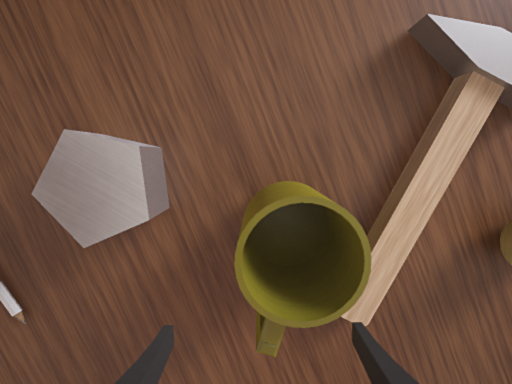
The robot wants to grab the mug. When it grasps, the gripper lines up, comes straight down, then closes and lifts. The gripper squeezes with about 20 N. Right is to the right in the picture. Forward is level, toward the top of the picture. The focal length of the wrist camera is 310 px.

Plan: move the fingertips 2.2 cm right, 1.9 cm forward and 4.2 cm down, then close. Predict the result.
It's held firmly, and lifts cleanly.

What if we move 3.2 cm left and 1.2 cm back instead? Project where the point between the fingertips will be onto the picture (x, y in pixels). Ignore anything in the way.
(194, 356)

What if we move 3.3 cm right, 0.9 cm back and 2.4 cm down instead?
(323, 322)

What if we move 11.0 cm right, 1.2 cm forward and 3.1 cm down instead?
(461, 280)

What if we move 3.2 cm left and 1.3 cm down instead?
(198, 317)

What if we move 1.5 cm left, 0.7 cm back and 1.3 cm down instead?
(233, 332)

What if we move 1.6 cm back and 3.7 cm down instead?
(261, 323)

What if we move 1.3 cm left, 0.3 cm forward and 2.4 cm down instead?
(238, 301)

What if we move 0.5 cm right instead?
(273, 332)
